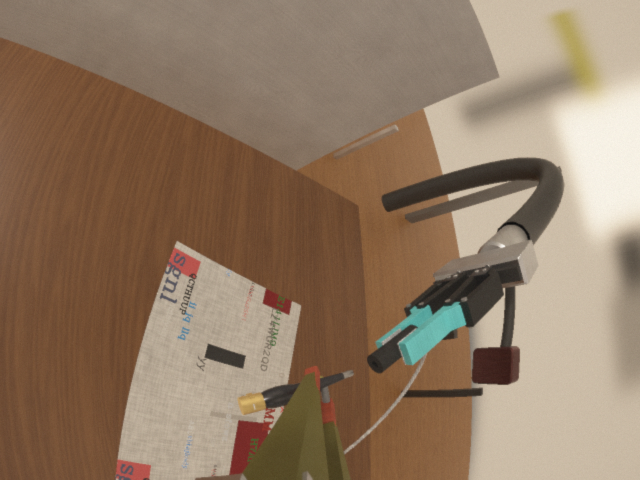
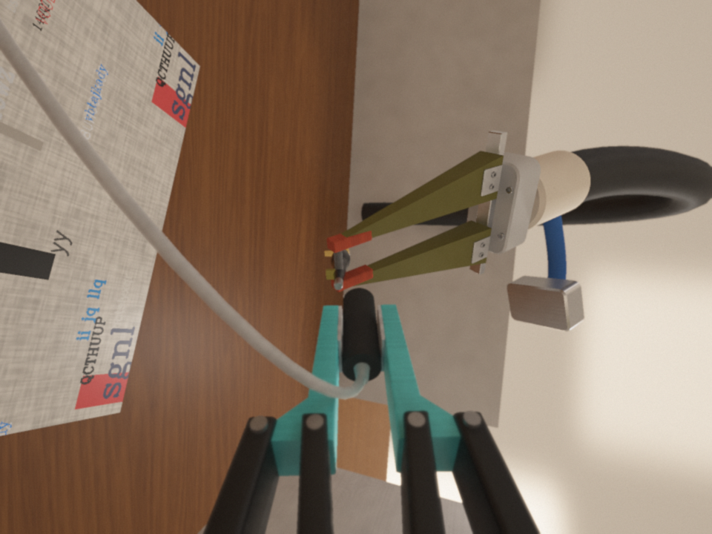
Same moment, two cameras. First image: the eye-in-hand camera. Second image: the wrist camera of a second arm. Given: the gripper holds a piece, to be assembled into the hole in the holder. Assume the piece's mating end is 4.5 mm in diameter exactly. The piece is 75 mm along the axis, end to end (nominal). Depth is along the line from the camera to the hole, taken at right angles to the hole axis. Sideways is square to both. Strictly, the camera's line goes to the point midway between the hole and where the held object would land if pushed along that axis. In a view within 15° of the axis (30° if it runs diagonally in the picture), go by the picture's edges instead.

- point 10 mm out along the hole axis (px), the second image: [358, 288]
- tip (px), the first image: [352, 372]
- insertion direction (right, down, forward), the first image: [0.79, -0.30, 0.54]
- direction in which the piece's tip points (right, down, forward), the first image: [0.86, -0.06, 0.51]
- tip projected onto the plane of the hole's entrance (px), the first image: [365, 363]
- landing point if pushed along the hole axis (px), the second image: [337, 301]
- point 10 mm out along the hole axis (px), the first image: [363, 372]
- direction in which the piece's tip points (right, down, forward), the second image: [0.02, 0.29, -0.96]
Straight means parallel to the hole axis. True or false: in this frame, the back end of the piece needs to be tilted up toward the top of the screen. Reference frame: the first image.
False
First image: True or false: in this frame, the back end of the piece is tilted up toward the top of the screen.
True
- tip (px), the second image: [338, 286]
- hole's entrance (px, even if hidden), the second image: [358, 300]
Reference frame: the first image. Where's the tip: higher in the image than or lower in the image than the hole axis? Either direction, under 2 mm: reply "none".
higher
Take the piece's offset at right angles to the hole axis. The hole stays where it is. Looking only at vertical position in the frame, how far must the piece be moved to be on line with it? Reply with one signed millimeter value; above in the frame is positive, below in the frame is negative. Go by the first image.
-4.5 mm
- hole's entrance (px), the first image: [374, 364]
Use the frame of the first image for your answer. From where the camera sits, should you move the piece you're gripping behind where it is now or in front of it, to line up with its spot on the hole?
In front
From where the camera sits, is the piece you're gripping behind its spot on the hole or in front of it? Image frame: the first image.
Behind
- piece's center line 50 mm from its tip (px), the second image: [340, 260]
